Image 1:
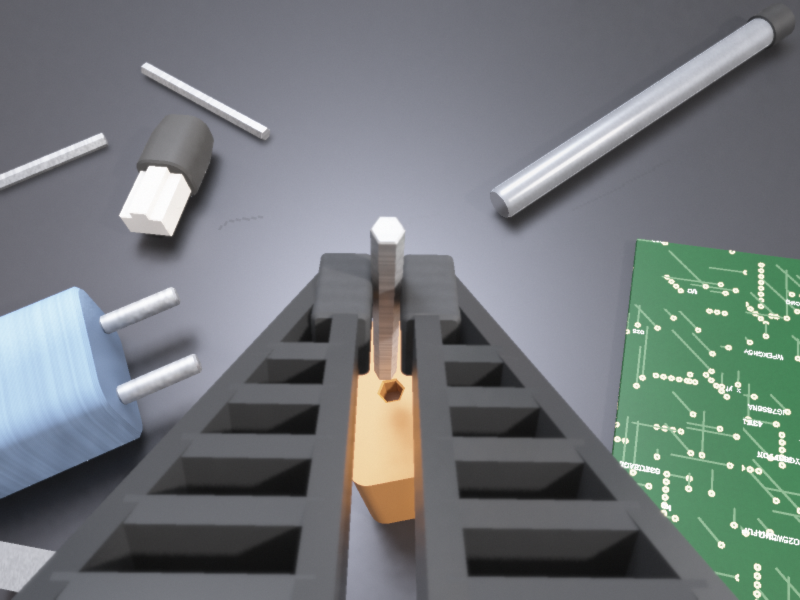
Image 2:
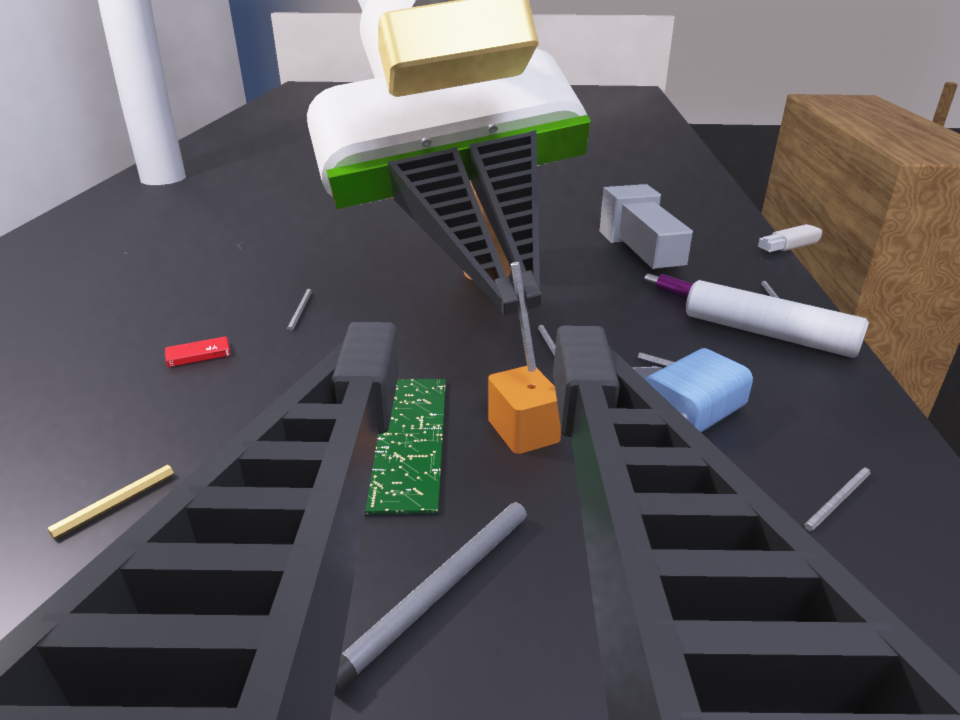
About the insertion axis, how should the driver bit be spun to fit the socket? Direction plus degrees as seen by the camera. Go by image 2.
CCW 10°
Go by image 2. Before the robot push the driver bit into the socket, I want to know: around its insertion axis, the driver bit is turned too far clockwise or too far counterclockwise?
Too far clockwise
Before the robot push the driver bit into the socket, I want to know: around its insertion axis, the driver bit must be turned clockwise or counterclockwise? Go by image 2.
Counterclockwise
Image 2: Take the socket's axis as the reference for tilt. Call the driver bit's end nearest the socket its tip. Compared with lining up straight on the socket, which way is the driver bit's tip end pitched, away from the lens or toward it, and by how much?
Toward the lens, 5°
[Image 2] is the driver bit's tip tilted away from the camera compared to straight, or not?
no
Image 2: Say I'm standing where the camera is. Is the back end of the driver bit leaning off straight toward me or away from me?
Away
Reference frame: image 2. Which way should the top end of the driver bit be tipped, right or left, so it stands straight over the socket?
It should be tipped right.
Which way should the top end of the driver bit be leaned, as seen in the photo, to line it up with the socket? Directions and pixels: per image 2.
Right
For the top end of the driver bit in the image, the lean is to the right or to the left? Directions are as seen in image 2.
left
